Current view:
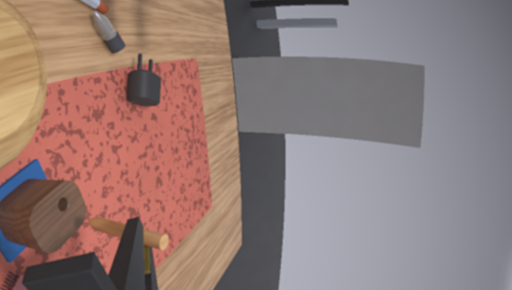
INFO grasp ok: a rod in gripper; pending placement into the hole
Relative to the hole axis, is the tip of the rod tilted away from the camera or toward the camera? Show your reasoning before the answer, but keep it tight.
Tip at (90, 221)
50 mm back along its center line: (162, 241)
If it were straight, that would be at (166, 234)
The difference has a component of 2.6 px toward the camera
At about 1.0 px/mm, that's 2.6 / 1.0 = 2.6 mm
Its tail end leans asin(2.6 / 50) = 3° that way, so its tip points away from the camera
Final answer: Away
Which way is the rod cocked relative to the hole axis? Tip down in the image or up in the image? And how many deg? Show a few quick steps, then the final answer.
Tip at (90, 221)
50 mm back along its center line: (162, 241)
If it were straight, that would be at (166, 234)
The difference has a component of 7.9 px down in the image
At about 2.07 px/mm, that's 7.9 / 2.07 = 3.8 mm
Its tail end leans asin(3.8 / 50) = 4° that way, so its tip points up in the image
Final answer: Up, 4 degrees
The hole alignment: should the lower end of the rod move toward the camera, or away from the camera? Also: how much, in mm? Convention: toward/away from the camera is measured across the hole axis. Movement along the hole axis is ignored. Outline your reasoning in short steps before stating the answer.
Tip at (90, 221), hole at (63, 204)
Gap along the axis ≈ 22.9 mm
Pushed straight in, it lands at (62, 217)
Its miss has a component of 0.9 px away from the camera
Scale that way ≈ 1.17 px/mm
Offset = 0.9 / 1.17 = 0.8 mm
Final answer: Toward, 0.8 mm
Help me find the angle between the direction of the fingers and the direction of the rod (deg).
55 degrees
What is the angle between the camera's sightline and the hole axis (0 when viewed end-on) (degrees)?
43 degrees
